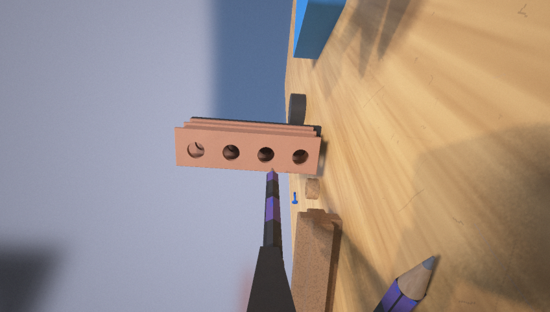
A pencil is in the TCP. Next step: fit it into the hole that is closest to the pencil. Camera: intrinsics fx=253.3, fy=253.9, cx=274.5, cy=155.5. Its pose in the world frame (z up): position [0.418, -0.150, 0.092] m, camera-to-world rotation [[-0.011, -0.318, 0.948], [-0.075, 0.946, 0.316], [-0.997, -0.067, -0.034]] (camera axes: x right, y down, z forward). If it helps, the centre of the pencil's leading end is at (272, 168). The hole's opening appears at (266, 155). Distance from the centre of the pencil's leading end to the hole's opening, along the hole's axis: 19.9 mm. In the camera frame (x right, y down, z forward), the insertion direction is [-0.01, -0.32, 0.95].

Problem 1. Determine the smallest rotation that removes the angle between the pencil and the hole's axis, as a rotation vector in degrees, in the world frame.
[0, 0, 0]
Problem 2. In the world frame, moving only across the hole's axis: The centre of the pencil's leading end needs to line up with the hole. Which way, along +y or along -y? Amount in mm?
-y, 4.6 mm
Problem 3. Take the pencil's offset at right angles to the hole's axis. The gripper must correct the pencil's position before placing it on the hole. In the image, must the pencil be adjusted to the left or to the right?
To the left
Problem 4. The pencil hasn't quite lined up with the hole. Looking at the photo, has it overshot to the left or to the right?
It has overshot to the right.
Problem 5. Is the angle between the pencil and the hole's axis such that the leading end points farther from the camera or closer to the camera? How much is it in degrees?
0.0°
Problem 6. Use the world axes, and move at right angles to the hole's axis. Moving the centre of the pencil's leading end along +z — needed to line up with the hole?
yes
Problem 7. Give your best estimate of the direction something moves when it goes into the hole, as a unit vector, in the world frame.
[1.00, 0.00, 0.00]
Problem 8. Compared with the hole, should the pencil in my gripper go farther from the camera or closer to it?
It should go closer to the camera.
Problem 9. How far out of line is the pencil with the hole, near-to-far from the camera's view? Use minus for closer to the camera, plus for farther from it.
+4.8 mm
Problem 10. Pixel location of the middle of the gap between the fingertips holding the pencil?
(268, 262)
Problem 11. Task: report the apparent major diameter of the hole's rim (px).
17 px
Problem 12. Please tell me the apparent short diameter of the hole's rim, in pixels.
16 px
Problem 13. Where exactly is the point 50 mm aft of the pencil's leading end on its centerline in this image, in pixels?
(272, 196)
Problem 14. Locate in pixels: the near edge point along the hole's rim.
(266, 147)
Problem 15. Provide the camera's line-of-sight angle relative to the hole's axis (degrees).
18.4°
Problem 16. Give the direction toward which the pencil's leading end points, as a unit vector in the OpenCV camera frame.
[-0.01, -0.32, 0.95]
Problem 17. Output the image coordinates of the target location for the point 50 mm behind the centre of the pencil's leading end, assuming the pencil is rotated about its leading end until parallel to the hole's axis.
(272, 196)
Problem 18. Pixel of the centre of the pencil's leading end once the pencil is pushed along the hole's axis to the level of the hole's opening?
(272, 160)
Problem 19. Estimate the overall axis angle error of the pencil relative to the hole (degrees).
0.0°
